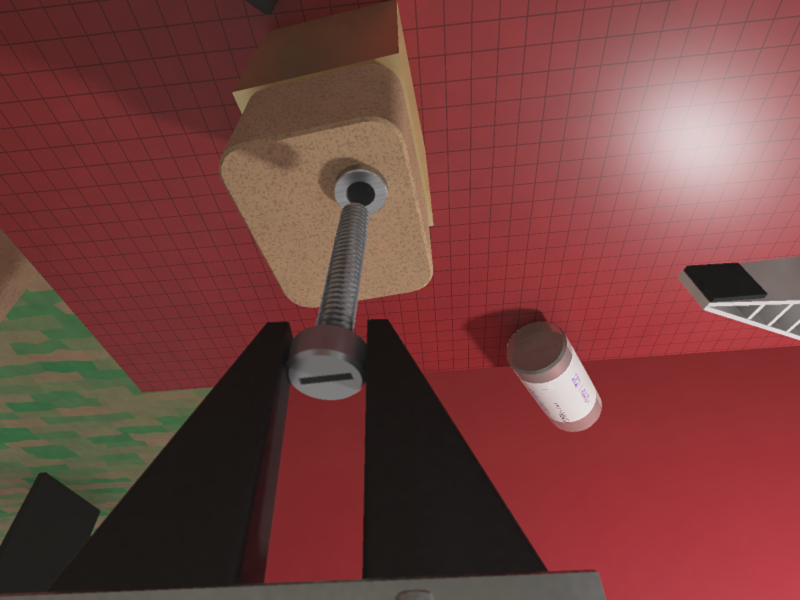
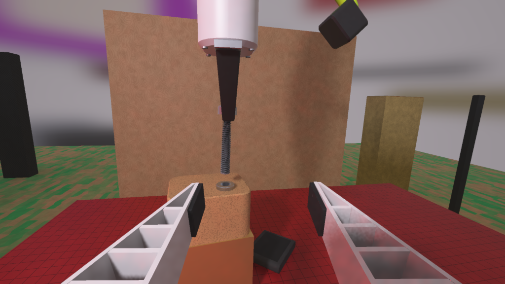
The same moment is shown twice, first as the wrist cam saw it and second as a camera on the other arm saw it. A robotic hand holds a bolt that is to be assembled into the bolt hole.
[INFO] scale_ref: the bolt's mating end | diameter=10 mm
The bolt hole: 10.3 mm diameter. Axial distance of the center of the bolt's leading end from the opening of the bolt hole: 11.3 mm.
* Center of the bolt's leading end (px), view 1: (355, 214)
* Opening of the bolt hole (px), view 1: (360, 194)
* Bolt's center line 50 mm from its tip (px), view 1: (335, 322)
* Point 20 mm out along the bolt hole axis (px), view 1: (358, 228)
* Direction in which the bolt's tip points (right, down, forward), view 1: [0.03, -0.69, 0.72]
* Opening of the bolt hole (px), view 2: (225, 184)
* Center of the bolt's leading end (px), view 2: (225, 173)
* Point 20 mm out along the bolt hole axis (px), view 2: (225, 165)
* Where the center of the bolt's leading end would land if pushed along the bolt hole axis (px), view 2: (224, 183)
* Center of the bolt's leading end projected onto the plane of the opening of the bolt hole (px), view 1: (356, 195)
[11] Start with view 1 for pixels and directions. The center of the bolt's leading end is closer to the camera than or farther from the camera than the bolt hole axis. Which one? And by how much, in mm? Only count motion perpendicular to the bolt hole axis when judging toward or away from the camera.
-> Farther, 0.7 mm
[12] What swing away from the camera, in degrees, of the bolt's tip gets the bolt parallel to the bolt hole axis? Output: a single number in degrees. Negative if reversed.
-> -1
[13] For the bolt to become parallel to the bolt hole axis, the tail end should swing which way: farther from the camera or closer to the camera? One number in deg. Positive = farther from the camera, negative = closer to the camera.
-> 1
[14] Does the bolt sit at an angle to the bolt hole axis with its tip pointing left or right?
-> Right
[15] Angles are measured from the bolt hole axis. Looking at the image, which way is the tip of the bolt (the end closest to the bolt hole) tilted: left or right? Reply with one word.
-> right
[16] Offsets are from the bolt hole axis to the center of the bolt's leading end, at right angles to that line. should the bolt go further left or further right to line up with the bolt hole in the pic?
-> further right
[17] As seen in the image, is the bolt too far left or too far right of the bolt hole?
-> Too far left
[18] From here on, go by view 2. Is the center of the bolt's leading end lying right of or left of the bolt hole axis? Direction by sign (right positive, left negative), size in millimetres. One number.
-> -0.5
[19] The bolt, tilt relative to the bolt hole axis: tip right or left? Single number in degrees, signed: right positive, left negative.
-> -2
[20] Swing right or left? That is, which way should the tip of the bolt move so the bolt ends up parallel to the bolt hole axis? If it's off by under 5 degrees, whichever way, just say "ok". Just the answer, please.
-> ok
